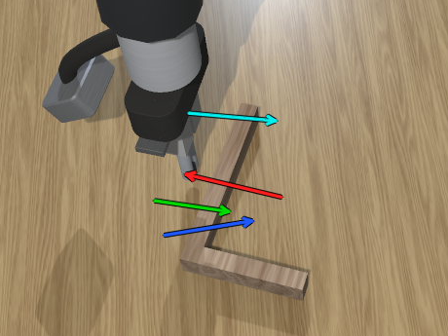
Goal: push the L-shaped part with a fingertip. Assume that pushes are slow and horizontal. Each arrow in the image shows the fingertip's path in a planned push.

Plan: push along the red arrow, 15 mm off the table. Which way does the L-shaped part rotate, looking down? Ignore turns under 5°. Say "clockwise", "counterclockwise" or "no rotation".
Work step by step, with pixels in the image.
The push goes from (281, 197) to (186, 174).
In the image, it goes mostly left.
The center of mass is at (232, 215).
The push's line passes above the center of mass.
Pushing left, above the center of mass, turns it counterclockwise.
Answer: counterclockwise
